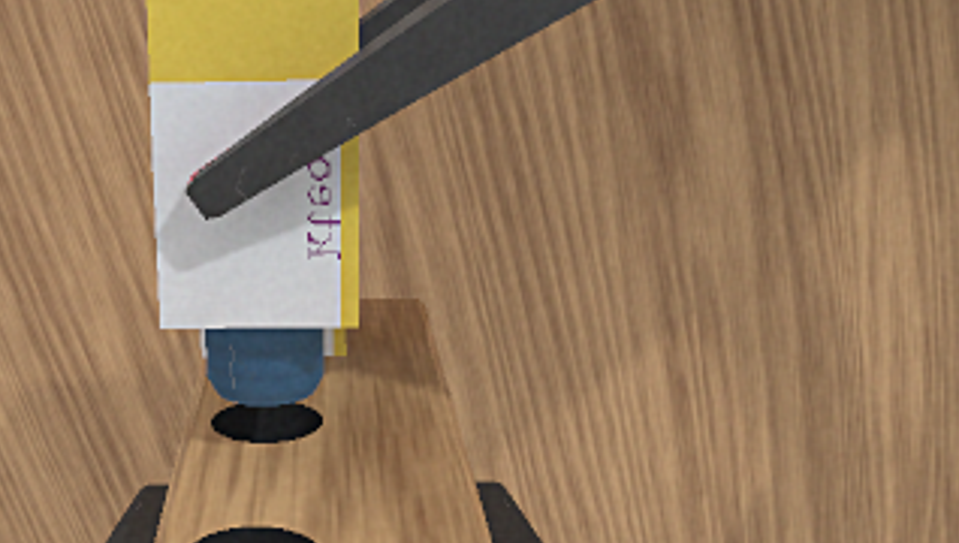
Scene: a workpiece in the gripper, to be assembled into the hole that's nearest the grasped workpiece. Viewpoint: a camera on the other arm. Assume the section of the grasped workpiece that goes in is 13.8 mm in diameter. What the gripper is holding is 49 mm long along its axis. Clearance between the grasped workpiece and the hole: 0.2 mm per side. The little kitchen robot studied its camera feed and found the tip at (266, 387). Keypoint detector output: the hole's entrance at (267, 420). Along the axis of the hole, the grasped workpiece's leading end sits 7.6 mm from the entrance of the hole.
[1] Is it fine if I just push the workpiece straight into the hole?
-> No. Move the workpiece 7.9 mm away from the viewer. Then push it straight in.

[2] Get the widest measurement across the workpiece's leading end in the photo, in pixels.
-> 100 px

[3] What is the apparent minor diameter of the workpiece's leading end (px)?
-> 36 px

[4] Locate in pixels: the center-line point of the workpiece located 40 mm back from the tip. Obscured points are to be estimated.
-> (258, 44)

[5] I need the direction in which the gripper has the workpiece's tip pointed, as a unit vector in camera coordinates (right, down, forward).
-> [0.01, 0.94, 0.35]

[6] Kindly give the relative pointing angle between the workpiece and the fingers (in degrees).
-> 55.3°

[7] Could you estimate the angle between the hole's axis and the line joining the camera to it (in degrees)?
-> 67.5°

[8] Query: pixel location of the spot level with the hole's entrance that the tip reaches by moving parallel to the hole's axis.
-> (267, 446)
